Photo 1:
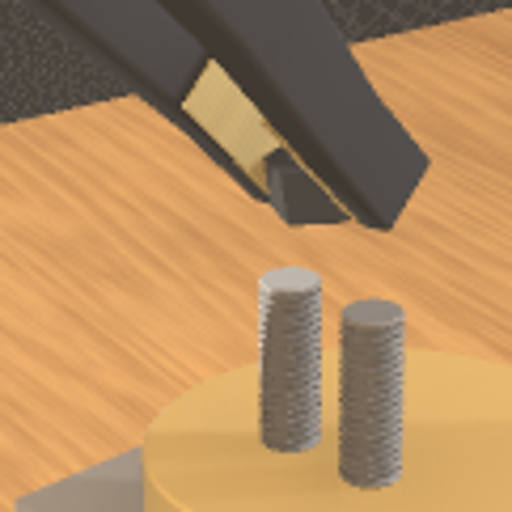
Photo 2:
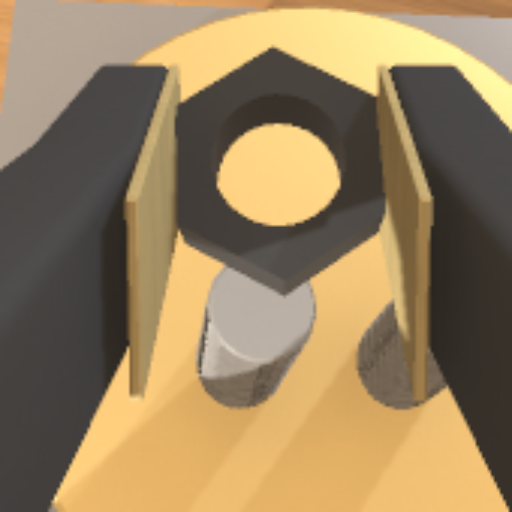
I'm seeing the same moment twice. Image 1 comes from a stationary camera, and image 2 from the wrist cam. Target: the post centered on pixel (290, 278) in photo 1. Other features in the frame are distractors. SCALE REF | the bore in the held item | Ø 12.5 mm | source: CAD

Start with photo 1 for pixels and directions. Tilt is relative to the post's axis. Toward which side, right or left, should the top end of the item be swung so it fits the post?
right
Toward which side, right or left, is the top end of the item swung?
left
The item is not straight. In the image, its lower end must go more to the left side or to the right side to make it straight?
left
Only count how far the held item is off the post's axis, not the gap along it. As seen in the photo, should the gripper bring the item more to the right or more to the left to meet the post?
It should bring it more to the left.
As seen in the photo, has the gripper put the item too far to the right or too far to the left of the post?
It has put it too far to the right.
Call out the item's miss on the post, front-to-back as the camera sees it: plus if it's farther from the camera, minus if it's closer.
+6.2 mm
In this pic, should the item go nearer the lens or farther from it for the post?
Nearer
